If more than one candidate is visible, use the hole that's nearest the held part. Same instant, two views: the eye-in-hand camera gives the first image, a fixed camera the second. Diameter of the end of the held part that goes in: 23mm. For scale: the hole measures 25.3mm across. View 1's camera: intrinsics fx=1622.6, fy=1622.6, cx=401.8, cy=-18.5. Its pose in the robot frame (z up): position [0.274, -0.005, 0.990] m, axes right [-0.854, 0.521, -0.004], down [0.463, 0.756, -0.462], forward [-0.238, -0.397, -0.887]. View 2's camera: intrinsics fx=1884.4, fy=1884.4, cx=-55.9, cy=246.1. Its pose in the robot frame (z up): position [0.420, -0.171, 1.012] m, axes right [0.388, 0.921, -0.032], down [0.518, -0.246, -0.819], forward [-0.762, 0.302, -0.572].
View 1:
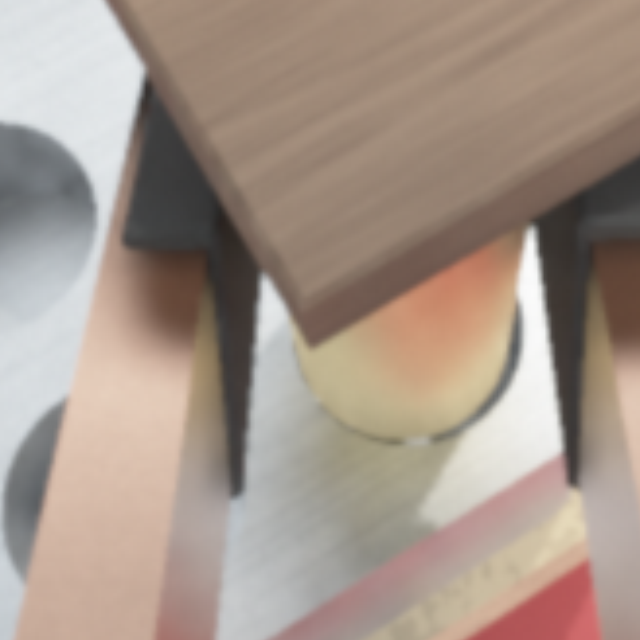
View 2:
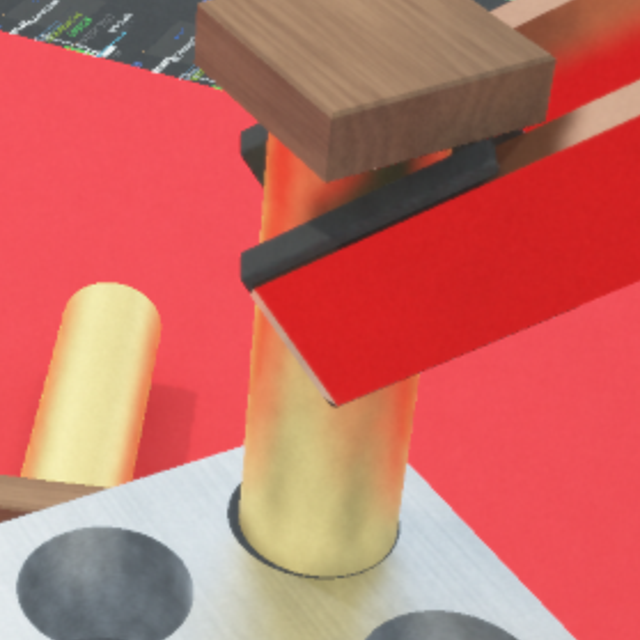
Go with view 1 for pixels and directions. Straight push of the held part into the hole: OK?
Yes. It's lined up and straight, so guide it straight in.
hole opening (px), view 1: x=408, y=327
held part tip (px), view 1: x=401, y=332
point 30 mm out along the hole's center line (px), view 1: x=408, y=237
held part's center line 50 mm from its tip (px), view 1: x=397, y=163
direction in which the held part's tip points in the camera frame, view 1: [0.01, 0.46, 0.89]
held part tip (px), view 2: x=317, y=521
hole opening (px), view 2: x=313, y=517
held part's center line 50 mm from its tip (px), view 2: x=347, y=243
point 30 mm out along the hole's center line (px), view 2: x=330, y=358
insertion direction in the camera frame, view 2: [0.03, 0.82, 0.57]
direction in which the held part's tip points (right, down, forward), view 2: [0.03, 0.82, 0.57]
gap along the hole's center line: 0 mm
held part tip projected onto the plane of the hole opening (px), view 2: x=317, y=521
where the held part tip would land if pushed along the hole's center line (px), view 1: x=401, y=332

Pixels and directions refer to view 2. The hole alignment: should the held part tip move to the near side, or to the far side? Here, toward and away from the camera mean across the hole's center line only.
far side
